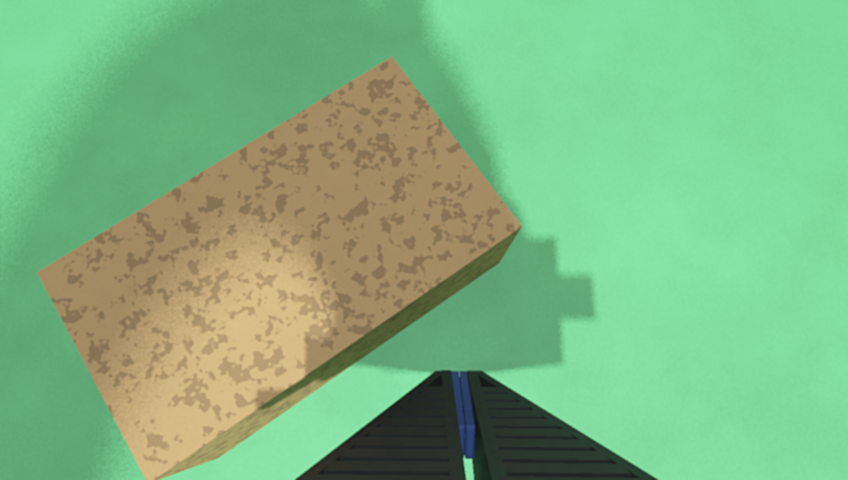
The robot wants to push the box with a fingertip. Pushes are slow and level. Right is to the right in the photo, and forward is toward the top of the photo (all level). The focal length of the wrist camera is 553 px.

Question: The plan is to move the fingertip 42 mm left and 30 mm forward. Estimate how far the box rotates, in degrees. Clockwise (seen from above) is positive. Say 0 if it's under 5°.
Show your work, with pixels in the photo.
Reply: The push goes from (458, 384) to (322, 283).
In the photo, it goes mostly left.
The center of mass is at (301, 267). Projected to the push's height, it's at (308, 274).
The push's line passes through the center of mass.
Pushing left, through the center of mass, slides it with almost no turn.
Answer: 0
